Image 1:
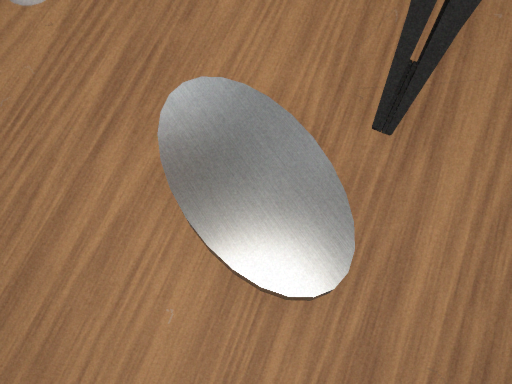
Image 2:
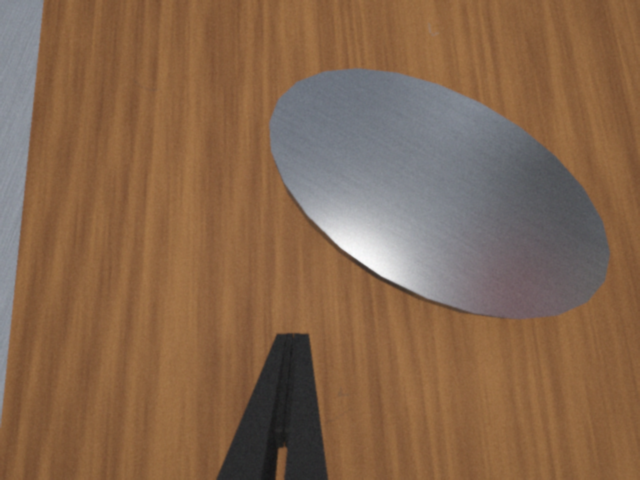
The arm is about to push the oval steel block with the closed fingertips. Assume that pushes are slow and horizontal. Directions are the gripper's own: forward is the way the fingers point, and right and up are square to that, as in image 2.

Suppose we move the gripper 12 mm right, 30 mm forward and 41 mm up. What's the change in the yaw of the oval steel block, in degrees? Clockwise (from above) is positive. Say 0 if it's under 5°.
16

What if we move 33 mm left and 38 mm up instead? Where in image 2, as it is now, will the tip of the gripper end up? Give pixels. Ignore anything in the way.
[172, 233]

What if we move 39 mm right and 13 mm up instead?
[418, 305]

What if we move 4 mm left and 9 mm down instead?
[282, 360]
